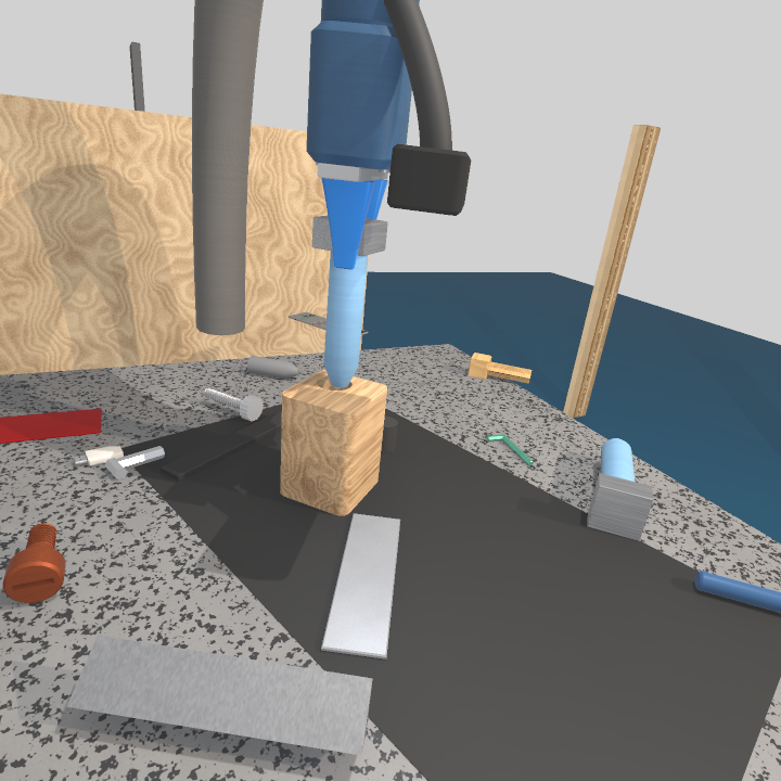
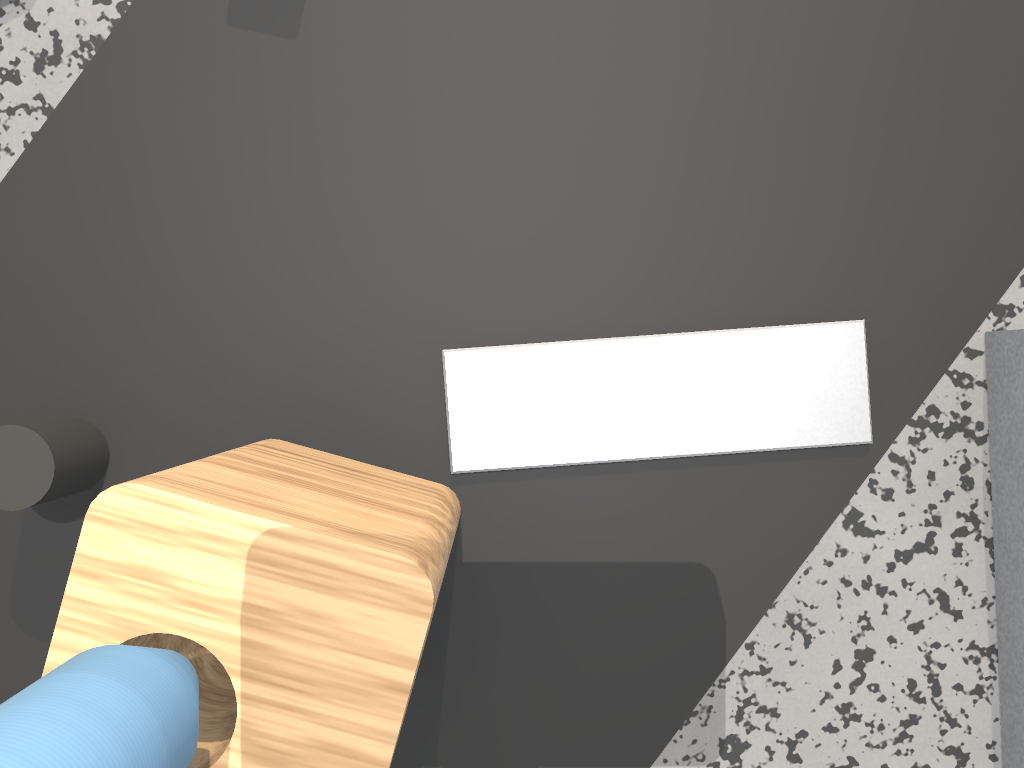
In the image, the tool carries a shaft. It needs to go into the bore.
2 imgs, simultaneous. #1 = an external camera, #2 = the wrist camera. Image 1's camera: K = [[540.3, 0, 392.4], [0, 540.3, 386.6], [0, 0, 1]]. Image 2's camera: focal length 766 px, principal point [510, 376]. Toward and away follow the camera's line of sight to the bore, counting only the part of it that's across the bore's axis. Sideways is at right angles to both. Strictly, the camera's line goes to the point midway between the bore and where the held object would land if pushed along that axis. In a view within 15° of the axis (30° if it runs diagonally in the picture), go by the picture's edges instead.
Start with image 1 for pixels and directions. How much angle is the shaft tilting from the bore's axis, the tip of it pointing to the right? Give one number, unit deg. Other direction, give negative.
0

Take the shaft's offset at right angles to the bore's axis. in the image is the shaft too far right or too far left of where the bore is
too far right

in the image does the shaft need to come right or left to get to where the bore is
left

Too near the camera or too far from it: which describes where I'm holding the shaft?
Too near the camera.

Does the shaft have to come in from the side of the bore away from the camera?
No

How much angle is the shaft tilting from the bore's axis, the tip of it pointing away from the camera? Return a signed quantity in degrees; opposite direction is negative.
0
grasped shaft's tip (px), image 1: [339, 384]
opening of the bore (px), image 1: [334, 383]
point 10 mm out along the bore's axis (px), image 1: [335, 368]
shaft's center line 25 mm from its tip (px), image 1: [342, 345]
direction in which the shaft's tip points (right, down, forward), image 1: [-0.10, 0.92, 0.38]
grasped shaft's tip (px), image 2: [161, 685]
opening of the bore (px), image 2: [159, 709]
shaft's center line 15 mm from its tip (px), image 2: [107, 735]
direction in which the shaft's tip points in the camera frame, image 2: [0.00, -0.01, 1.00]
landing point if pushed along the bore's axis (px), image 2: [162, 685]
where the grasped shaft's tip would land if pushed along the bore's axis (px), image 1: [339, 384]
